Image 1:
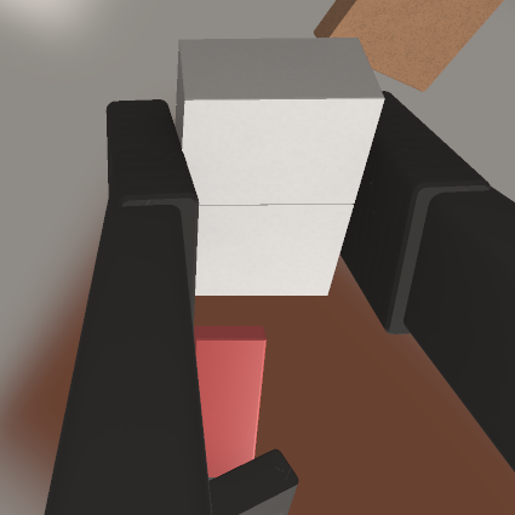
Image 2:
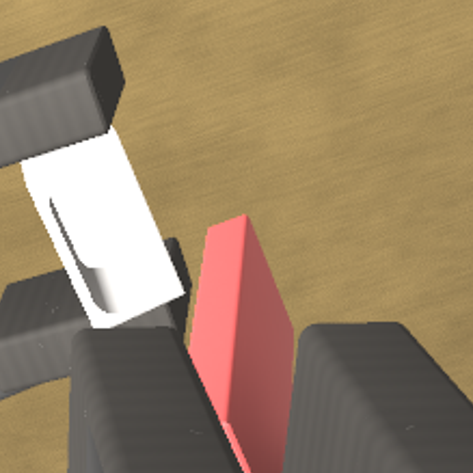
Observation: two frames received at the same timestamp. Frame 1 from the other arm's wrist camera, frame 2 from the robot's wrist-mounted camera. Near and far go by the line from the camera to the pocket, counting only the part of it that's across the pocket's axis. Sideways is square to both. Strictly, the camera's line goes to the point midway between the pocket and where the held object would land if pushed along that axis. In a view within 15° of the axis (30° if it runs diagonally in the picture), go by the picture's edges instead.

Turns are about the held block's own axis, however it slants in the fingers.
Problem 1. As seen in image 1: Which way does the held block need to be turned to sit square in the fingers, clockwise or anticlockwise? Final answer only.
anticlockwise

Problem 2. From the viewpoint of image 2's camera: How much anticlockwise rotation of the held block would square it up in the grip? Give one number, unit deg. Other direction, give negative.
-27
